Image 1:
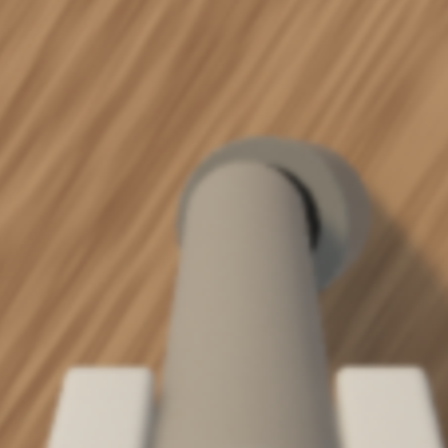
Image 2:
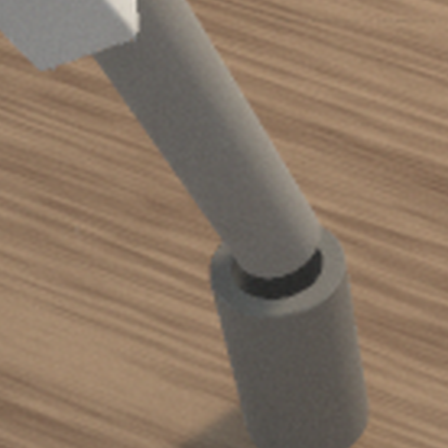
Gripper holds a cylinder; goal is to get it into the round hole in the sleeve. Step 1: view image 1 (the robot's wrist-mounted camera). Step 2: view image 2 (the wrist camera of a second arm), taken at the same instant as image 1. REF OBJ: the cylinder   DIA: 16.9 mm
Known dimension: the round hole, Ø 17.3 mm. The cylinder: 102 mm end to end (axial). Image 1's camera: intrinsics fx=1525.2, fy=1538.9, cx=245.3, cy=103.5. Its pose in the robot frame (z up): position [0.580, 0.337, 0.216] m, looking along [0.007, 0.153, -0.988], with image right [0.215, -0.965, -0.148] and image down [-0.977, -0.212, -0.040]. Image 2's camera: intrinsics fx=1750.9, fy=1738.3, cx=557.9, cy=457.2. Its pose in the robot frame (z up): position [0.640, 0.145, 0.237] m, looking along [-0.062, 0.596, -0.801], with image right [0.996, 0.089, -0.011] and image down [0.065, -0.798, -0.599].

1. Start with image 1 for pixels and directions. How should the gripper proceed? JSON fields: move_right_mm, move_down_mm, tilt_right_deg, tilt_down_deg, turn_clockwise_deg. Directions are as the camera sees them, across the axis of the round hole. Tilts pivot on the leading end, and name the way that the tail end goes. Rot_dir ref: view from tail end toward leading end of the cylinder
{"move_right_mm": 1.7, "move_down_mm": 1.2, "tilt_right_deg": -8, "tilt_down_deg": -13, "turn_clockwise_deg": 0}
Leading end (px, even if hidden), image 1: x=245, y=216
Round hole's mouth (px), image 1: x=261, y=224
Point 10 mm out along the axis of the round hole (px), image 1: x=251, y=227
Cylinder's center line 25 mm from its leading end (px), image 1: x=245, y=268
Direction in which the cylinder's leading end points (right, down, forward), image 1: [0.00, -0.18, 0.98]
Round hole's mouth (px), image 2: x=277, y=265
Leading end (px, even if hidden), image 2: x=280, y=244
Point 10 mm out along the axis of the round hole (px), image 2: x=269, y=227
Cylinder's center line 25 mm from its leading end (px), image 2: x=229, y=166
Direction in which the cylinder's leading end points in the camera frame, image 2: [0.21, 0.44, 0.87]
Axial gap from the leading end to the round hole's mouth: 3.6 mm
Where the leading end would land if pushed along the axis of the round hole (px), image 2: x=283, y=257
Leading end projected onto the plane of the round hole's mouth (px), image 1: x=249, y=216
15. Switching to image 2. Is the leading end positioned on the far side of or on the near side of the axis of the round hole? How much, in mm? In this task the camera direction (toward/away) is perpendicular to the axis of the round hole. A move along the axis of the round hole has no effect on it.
1.6 mm to the far side
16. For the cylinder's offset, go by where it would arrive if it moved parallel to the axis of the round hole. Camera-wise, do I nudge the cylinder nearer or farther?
nearer
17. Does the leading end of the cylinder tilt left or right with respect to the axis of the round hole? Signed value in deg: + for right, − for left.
14
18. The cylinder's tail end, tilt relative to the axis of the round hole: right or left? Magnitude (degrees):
14 deg left
